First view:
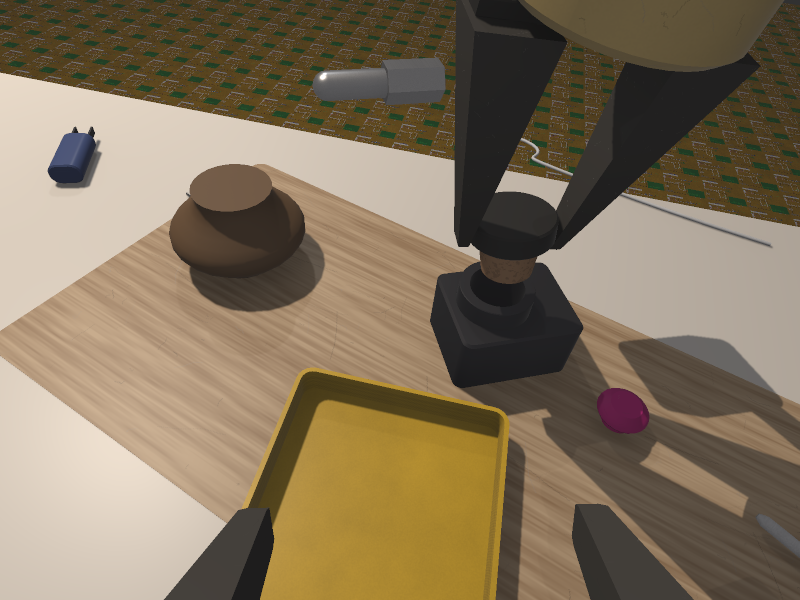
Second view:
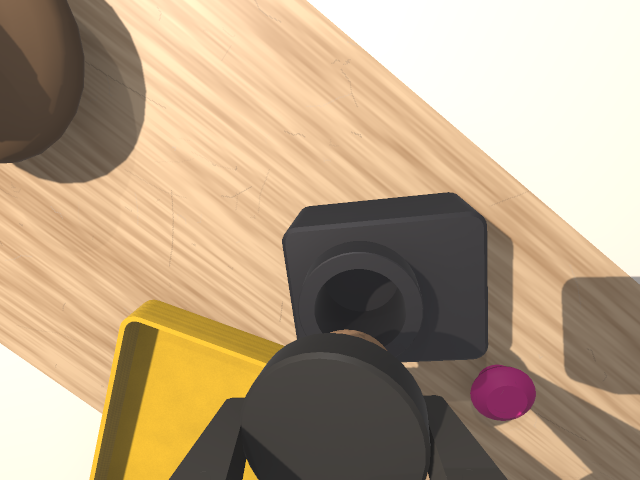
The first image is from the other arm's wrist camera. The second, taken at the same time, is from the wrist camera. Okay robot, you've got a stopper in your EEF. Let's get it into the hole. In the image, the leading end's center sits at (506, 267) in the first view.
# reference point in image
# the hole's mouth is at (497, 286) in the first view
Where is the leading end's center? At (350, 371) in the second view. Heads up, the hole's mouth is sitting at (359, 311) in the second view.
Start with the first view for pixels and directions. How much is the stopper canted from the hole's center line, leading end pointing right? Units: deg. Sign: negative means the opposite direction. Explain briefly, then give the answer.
Leading end at (506, 267)
30 mm back along its center line: (512, 218)
If it were straight, that would be at (520, 221)
The difference has a component of 8.8 px left
At about 2.15 px/mm, that's 8.8 / 2.15 = 4.1 mm
Its tail end leans asin(4.1 / 30) = 8° that way, so its leading end points right
Final answer: +8

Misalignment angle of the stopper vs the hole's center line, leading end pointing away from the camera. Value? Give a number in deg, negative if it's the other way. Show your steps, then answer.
If it were straight, the stopper would be seen about 48° from end-on
It's seen about 51° from end-on
Its tail end leans 51 - 48 = 3° farther from the camera, so its leading end points closer to the camera
Final answer: -3

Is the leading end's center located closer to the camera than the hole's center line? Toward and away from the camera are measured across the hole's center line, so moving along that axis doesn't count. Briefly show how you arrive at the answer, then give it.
The first view: leading end at (506, 267), hole at (497, 286)
The second view: leading end at (350, 371), hole at (359, 311)
Let g be the gap along the axis, d the offset away from the first view's camera, and s the offset to the right in the first view
s ≈ 1.5 mm
In the first view it looks 10.4 mm out along the axis: 0.72 g + 0.69 d = 10.4
In the second view it looks 17.3 mm out along the axis: 0.45 g - 0.81 d + 0.38 s = 17.3
Solving: g = 22.3 mm, d = -8.2 mm
Final answer: Yes
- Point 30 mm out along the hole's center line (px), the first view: (509, 245)
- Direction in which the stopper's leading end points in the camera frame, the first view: [0.04, 0.74, 0.68]
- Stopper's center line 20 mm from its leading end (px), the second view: (338, 411)
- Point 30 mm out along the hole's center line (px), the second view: (357, 362)
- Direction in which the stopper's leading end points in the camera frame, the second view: [0.22, -0.19, 0.96]
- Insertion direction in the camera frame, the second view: [0.12, -0.29, 0.95]
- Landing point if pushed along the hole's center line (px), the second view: (352, 332)
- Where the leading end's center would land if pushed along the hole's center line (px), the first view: (497, 297)

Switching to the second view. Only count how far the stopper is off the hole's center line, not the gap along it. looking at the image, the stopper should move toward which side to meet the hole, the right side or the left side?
the right side
